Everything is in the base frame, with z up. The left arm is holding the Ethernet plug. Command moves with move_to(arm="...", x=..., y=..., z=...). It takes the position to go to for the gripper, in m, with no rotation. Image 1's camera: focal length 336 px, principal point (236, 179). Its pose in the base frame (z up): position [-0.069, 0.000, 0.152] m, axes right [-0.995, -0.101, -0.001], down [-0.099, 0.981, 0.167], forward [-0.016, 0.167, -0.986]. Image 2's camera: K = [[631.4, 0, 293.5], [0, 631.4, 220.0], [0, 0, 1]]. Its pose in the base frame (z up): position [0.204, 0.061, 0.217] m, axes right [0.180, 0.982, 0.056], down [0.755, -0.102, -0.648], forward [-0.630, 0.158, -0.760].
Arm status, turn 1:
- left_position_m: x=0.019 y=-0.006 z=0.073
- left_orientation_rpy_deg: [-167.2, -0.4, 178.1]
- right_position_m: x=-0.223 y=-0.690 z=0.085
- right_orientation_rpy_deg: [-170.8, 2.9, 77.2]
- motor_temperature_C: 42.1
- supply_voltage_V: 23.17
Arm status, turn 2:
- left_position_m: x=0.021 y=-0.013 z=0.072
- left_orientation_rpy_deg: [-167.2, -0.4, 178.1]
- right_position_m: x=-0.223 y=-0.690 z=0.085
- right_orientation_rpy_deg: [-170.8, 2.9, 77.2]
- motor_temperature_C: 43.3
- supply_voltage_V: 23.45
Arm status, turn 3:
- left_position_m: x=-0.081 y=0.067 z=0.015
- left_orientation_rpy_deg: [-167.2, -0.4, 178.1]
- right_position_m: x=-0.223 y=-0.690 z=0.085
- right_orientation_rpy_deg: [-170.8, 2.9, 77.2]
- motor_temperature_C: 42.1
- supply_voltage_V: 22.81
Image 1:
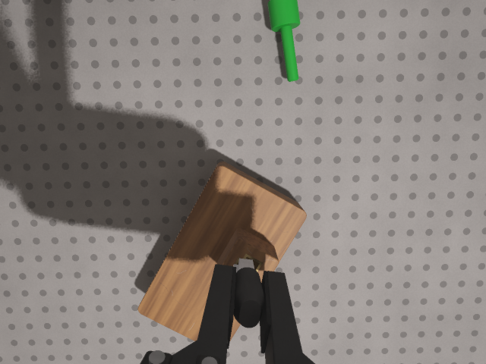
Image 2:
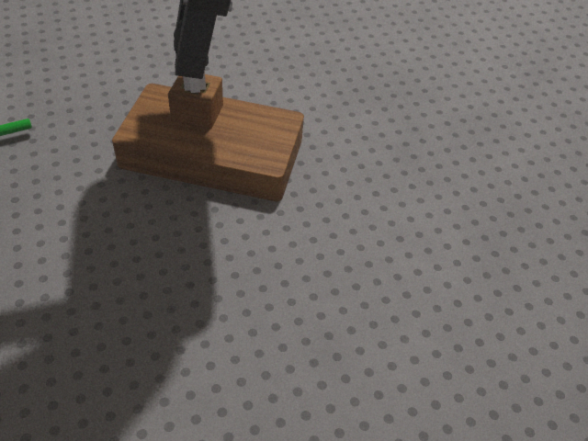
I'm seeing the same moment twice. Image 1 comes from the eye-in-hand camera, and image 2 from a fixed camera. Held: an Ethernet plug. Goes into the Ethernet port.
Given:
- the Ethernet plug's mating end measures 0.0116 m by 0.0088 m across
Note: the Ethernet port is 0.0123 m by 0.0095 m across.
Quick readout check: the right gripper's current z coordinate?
0.085
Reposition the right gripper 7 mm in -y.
move_to(arm="right", x=-0.223, y=-0.697, z=0.085)
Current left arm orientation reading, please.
[-167.2, -0.4, 178.1]
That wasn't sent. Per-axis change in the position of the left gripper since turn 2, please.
x=-0.102 y=0.080 z=-0.057
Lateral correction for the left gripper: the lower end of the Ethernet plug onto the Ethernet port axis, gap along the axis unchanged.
move_to(arm="left", x=-0.082, y=0.067, z=0.015)
